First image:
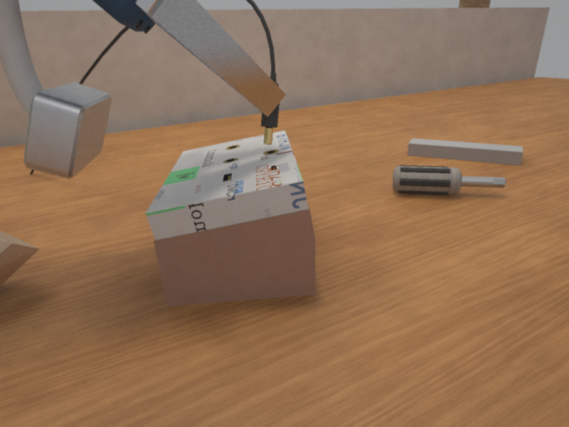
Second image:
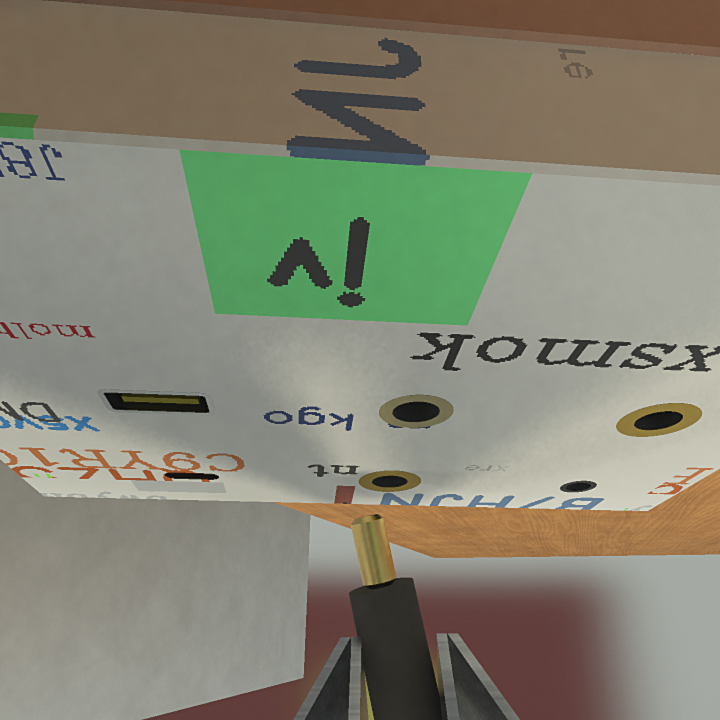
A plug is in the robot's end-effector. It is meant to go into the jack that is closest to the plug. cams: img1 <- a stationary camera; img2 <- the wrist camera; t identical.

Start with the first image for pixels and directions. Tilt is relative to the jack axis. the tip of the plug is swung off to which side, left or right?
left

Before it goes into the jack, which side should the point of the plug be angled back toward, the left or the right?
It should be angled back toward the right.

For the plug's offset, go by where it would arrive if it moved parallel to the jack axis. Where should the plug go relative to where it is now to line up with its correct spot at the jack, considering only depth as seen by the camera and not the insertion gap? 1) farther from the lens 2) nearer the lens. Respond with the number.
1

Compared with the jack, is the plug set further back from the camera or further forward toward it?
Further forward

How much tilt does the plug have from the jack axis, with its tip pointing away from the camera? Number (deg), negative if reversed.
-14
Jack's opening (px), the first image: (271, 152)
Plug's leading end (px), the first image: (267, 144)
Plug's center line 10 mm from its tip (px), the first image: (268, 128)
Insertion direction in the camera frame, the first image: [0.18, 0.89, 0.42]
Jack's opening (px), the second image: (389, 481)
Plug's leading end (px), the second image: (366, 516)
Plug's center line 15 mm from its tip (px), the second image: (386, 612)
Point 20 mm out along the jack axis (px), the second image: (393, 607)
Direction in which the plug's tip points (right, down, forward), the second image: [-0.21, -0.95, 0.22]
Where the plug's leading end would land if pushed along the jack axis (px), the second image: (365, 478)
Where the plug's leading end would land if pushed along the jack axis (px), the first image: (269, 154)
